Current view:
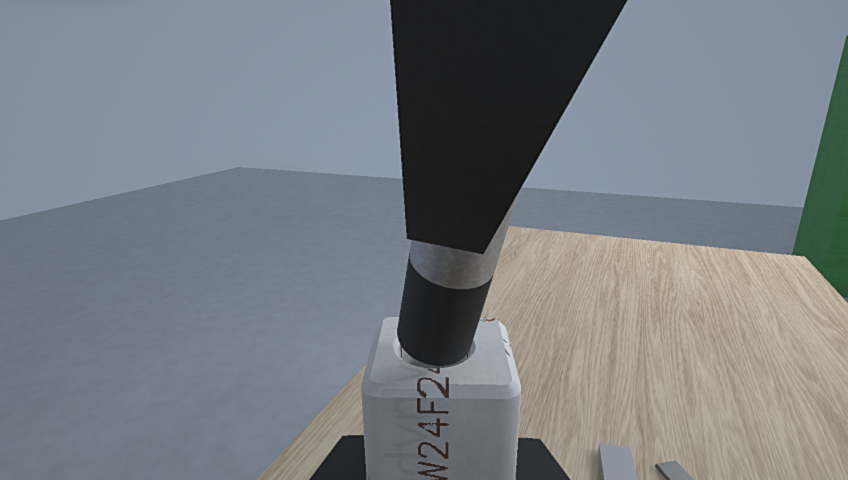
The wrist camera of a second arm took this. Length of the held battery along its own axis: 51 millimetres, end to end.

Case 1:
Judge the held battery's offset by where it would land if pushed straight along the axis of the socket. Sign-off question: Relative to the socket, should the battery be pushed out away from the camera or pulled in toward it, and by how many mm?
Out away from the camera, 6 mm
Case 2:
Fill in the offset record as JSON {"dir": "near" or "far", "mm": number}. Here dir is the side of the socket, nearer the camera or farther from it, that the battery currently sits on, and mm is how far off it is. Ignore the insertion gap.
{"dir": "near", "mm": 6}
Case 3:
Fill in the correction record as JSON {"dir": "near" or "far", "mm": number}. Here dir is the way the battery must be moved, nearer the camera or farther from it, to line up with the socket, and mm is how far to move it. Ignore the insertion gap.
{"dir": "far", "mm": 6}
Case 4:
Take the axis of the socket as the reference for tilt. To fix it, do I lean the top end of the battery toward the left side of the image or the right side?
Left side
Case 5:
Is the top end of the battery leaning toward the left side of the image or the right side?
Right side
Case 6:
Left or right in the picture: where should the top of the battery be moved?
Left
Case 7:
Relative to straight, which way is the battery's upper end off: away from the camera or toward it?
Its upper end is off toward the camera.
